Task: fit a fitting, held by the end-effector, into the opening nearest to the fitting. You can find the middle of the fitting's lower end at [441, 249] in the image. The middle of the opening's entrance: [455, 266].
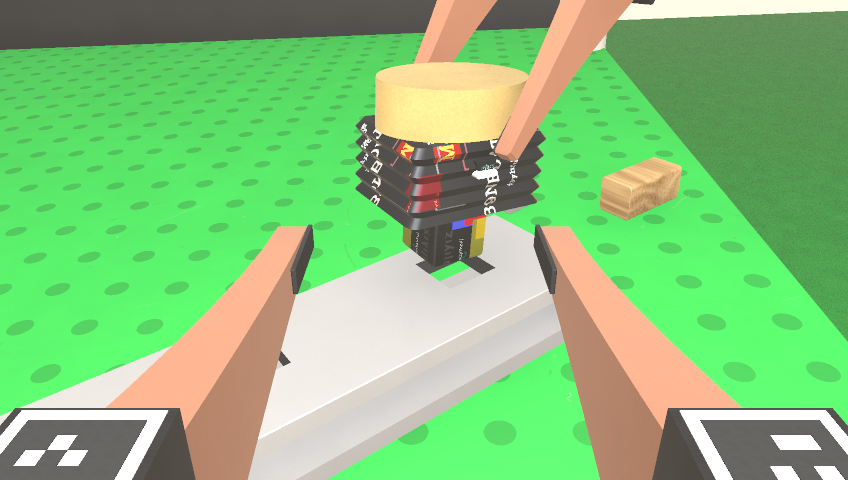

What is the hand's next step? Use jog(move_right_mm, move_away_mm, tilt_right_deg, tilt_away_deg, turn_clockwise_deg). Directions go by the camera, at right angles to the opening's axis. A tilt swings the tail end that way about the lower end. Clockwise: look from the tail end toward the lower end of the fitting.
jog(5.1, 2.4, -6, -3, -4)
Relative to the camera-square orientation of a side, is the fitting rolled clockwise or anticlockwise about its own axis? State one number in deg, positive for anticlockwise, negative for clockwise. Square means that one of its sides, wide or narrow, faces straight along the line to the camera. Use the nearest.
+35.5
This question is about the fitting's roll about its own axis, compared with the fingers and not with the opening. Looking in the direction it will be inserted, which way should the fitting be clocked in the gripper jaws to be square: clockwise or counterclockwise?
Counterclockwise
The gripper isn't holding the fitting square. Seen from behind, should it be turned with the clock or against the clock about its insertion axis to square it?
It should be turned against the clock.
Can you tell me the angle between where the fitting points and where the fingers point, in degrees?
39.8 degrees
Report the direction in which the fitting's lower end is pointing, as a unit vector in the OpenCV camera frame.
[-0.05, 0.89, 0.45]
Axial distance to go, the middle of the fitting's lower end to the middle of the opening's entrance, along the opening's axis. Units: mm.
10 mm
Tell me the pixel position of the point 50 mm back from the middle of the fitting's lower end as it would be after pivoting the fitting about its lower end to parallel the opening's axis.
[436, 130]
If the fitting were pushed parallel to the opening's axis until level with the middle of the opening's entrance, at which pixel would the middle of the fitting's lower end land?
[442, 269]
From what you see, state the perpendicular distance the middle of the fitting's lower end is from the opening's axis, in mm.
6 mm
